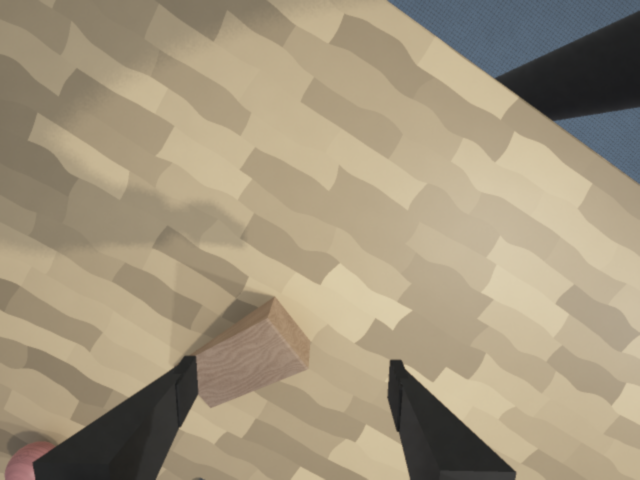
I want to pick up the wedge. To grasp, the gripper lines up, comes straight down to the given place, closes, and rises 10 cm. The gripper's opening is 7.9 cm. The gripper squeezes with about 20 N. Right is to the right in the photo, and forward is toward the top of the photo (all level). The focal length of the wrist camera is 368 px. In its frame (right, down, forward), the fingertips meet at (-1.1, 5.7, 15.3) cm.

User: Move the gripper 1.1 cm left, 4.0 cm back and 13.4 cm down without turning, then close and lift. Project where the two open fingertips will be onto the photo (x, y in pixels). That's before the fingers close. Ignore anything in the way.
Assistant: (243, 323) and (342, 325)

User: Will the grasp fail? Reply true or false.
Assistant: true

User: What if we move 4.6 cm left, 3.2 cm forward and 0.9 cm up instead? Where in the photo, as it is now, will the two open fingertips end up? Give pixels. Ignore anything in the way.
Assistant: (61, 311) and (272, 315)

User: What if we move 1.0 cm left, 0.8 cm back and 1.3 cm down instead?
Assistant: (186, 374) and (359, 377)

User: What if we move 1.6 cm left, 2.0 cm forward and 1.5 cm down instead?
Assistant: (169, 314) and (348, 318)
